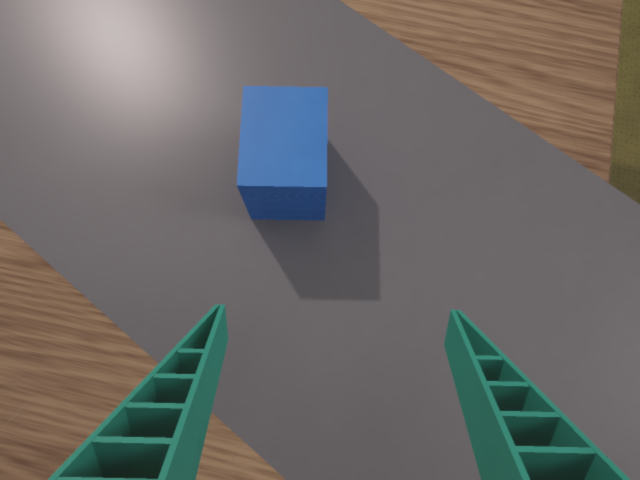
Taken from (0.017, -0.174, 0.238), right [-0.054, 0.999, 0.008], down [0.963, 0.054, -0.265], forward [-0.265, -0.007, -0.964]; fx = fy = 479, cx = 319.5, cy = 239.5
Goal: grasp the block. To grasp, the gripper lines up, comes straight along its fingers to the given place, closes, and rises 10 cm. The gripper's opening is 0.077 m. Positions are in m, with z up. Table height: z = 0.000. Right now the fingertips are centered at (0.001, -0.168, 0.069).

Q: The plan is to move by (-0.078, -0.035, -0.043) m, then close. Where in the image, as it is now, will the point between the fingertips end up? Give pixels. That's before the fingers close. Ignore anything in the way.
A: (266, 164)

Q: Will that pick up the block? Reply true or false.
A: true

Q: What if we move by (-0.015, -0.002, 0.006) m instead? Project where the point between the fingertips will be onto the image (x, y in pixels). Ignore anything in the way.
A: (332, 279)

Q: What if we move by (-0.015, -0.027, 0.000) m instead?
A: (263, 278)

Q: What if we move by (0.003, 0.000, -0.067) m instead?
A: (330, 344)

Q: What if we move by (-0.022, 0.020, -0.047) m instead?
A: (379, 288)

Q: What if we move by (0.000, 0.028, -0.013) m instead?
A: (411, 332)

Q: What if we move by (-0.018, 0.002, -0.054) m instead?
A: (338, 296)

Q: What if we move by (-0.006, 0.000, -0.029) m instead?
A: (335, 315)

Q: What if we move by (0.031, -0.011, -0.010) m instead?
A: (299, 415)
